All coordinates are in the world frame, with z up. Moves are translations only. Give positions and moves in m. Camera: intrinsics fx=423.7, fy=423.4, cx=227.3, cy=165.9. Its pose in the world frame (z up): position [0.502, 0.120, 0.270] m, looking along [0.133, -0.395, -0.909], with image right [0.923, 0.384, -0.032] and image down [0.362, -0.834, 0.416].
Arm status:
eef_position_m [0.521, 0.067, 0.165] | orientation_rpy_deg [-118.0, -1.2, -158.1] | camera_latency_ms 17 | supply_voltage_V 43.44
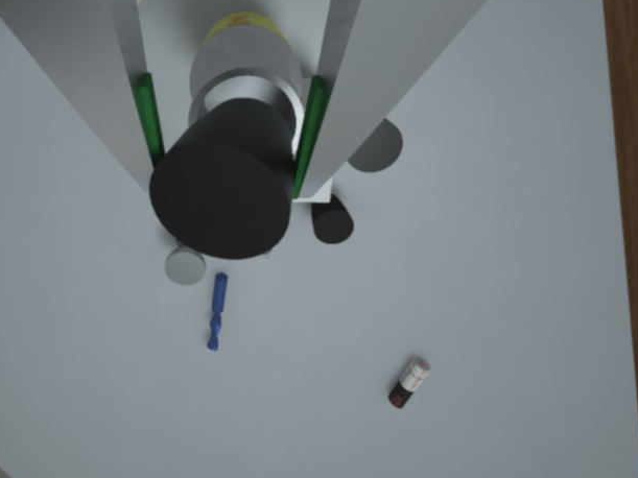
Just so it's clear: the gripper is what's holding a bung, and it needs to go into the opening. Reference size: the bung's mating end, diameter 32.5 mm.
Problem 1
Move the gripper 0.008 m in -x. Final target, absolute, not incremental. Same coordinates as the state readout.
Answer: [0.513, 0.067, 0.165]

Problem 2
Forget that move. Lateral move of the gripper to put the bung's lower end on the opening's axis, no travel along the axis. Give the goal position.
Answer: [0.522, 0.066, 0.165]

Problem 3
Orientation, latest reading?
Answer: [-118.0, -1.2, -158.1]
